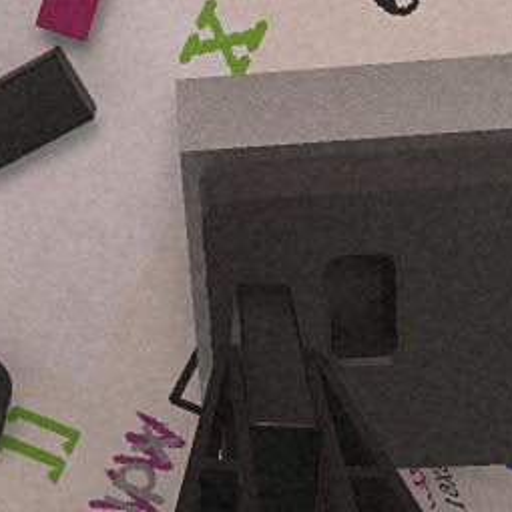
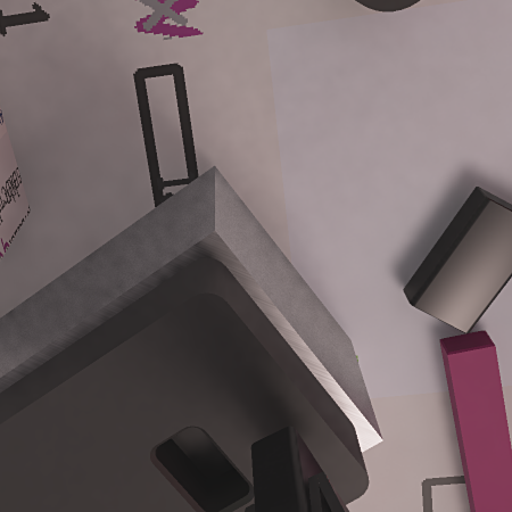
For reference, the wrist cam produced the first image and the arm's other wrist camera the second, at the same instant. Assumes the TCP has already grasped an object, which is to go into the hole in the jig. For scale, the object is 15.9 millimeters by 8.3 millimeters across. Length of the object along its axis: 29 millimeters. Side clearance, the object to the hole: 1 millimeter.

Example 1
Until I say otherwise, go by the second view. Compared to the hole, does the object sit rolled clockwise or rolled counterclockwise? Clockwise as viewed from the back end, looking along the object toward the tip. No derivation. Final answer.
Clockwise
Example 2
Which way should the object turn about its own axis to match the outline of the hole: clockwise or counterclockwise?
Counterclockwise
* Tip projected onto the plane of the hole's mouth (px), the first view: x=254, y=300
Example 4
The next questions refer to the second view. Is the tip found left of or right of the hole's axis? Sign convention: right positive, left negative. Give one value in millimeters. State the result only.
15.8
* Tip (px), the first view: x=259, y=329
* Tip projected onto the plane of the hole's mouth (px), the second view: x=289, y=440
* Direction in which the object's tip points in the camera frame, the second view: [0.08, -0.30, 0.95]
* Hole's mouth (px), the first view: x=364, y=310
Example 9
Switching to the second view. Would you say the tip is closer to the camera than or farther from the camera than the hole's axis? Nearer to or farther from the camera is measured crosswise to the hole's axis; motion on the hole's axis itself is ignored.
Closer
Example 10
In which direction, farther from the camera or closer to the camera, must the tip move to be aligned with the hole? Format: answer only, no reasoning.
Farther
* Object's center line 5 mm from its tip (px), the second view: x=296, y=489
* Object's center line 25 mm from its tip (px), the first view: x=278, y=454
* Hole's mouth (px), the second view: x=202, y=474
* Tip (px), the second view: x=294, y=470
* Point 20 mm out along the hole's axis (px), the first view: x=397, y=393
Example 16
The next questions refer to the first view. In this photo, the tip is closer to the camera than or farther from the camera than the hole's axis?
Closer
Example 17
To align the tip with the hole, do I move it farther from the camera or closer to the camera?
Farther
